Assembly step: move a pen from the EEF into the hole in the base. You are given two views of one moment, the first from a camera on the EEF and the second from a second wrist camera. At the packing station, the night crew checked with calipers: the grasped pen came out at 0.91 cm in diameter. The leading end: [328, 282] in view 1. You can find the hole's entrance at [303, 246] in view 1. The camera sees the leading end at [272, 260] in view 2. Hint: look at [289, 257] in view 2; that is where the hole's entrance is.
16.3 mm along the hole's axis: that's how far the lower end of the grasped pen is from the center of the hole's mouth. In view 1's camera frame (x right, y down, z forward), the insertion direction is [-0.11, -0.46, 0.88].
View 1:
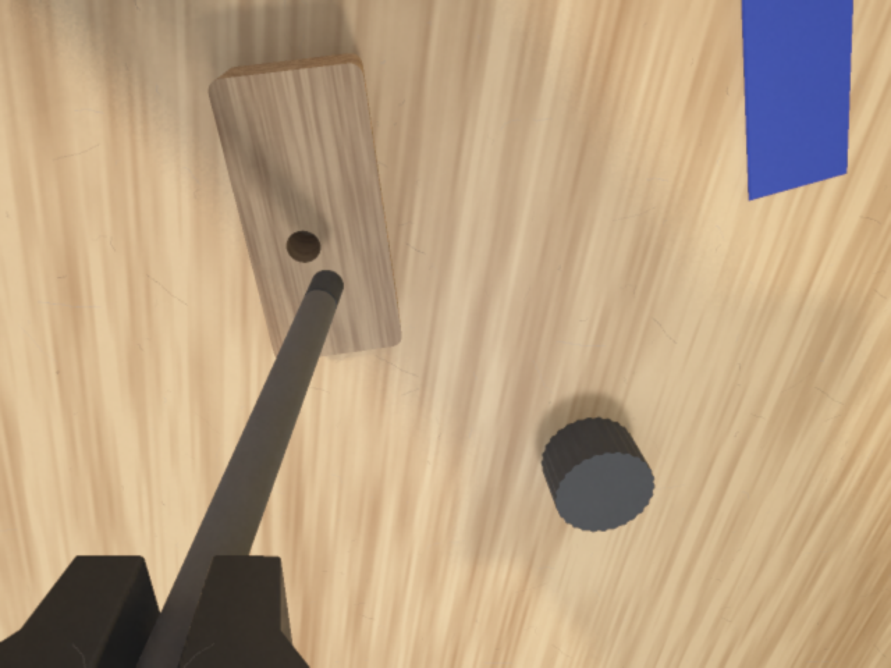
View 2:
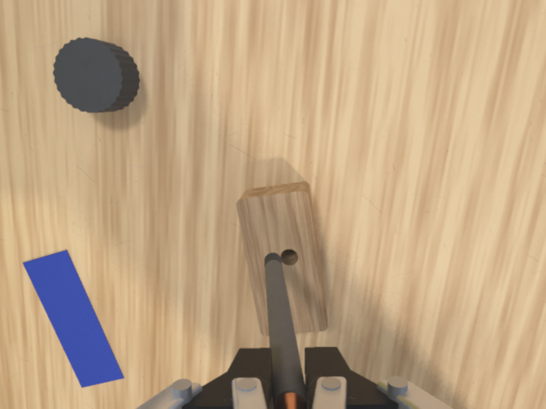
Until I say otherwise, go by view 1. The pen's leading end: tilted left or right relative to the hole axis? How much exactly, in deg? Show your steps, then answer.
Leading end at [328, 282]
50 mm back along its center line: [286, 385]
If it were straight, that would be at [319, 374]
The difference has a component of 30.6 px left
At about 4.68 px/mm, that's 30.6 / 4.68 = 6.5 mm
Its tail end leans asin(6.5 / 50) = 7° that way, so its leading end points right
Answer: Right, 7 deg

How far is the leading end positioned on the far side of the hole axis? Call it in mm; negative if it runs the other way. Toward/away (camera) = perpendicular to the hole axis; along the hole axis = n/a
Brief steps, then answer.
View 1: leading end at [328, 282], hole at [303, 246]
View 2: leading end at [272, 260], hole at [289, 257]
Let g be the gap along the axis, d the offset away from view 1's camera, and s the offset to the right in view 1
s ≈ 8.5 mm
In view 1 it looks 8.3 mm out along the axis: 0.36 g + 0.93 d - 0.05 s = 8.3
In view 2 it looks 3.1 mm out along the axis: 0.37 g - 0.93 d = 3.1
Solving: g = 16.2 mm, d = 3.1 mm
Answer: 3.1

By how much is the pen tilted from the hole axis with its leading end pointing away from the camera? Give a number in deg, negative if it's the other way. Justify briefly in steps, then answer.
If it were straight, the pen would be seen about 23° from end-on
It's seen about 29° from end-on
Its tail end leans 29 - 23 = 6° farther from the camera, so its leading end points closer to the camera
Answer: -6

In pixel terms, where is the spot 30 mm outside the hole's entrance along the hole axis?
[295, 287]

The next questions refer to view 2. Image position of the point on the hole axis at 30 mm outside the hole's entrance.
[285, 279]

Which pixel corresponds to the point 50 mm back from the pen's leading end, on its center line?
[277, 297]

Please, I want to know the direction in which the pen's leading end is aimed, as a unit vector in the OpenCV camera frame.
[-0.04, -0.19, 0.98]

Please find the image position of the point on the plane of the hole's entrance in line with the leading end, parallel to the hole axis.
[275, 249]

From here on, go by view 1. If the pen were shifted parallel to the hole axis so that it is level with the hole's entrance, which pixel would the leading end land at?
[330, 261]

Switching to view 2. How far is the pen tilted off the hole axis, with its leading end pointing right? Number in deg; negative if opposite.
-7

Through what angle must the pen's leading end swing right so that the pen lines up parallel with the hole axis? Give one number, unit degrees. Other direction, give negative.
7

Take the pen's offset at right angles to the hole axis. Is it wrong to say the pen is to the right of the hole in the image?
Yes

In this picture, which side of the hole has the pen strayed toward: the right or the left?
It has strayed toward the left.
